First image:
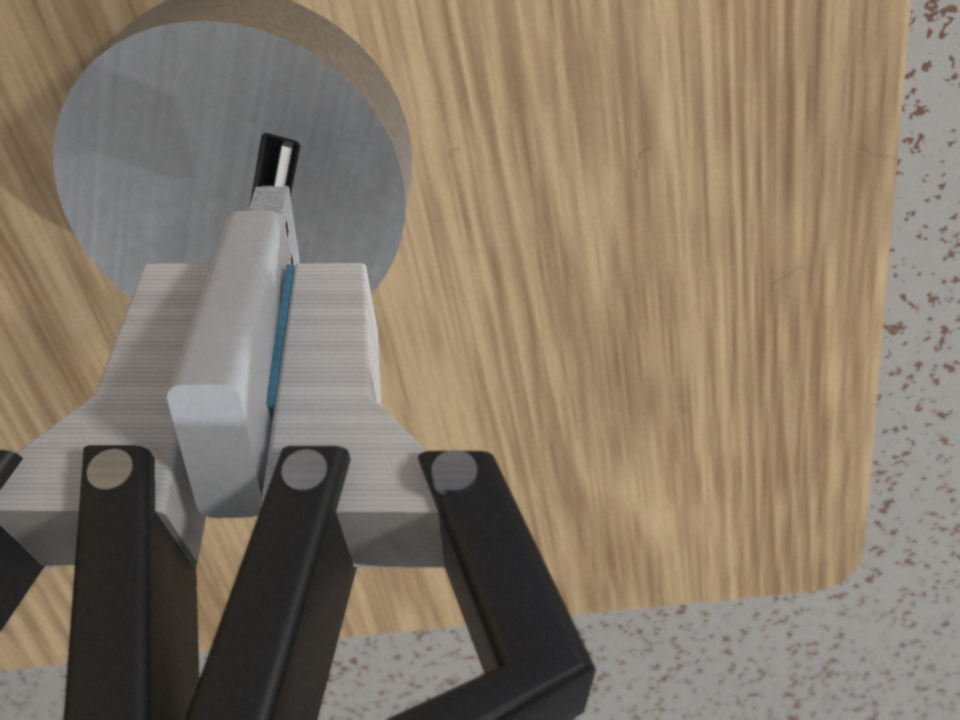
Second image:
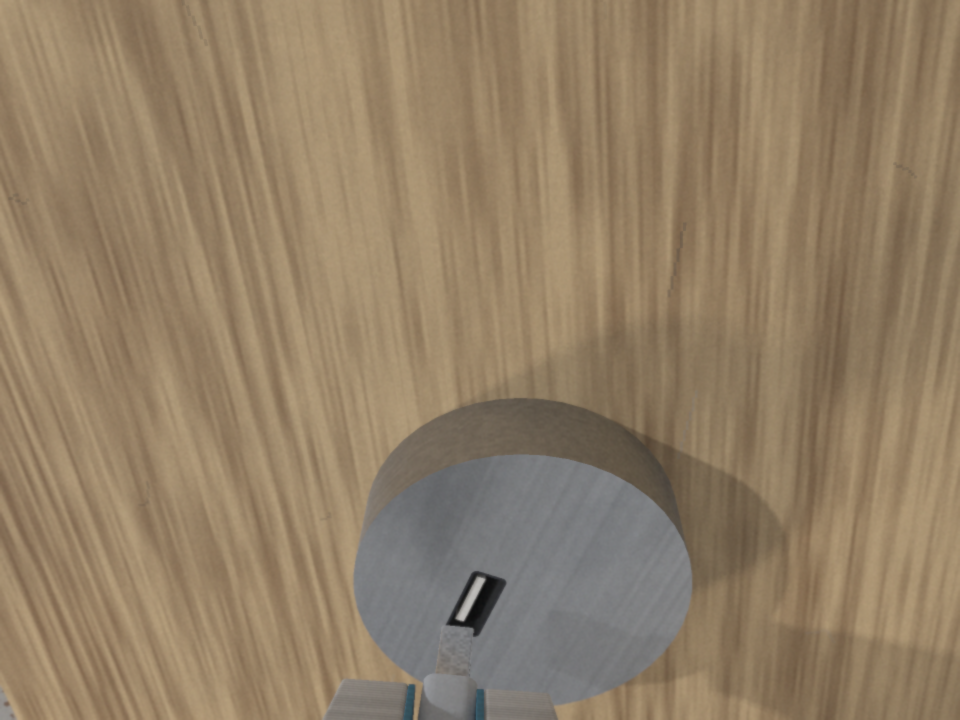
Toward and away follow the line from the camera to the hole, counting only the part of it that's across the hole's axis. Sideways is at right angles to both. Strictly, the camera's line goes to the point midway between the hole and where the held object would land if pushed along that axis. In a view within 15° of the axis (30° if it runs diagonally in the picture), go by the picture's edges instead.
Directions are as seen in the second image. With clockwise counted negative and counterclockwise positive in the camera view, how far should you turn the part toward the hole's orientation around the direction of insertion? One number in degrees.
-17°
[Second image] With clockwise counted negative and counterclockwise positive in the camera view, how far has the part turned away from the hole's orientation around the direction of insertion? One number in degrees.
+17°
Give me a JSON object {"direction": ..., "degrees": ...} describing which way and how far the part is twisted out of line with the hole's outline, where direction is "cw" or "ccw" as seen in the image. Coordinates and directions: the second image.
{"direction": "ccw", "degrees": 17}
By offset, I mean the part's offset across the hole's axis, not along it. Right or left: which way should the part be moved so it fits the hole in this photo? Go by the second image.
right
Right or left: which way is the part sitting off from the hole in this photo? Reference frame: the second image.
left
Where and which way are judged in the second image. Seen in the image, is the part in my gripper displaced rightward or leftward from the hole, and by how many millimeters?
Leftward, 2.6 mm
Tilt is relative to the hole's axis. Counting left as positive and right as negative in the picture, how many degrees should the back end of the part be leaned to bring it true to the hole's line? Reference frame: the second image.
-2°
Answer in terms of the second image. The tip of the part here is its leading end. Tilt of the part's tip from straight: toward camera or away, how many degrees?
Away, 2°
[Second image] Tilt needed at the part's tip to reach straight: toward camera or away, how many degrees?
Toward, 2°
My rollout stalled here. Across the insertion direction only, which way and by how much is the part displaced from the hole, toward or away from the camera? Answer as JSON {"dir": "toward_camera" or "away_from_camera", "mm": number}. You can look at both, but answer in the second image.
{"dir": "toward_camera", "mm": 1.4}
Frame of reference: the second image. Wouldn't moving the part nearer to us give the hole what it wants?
No
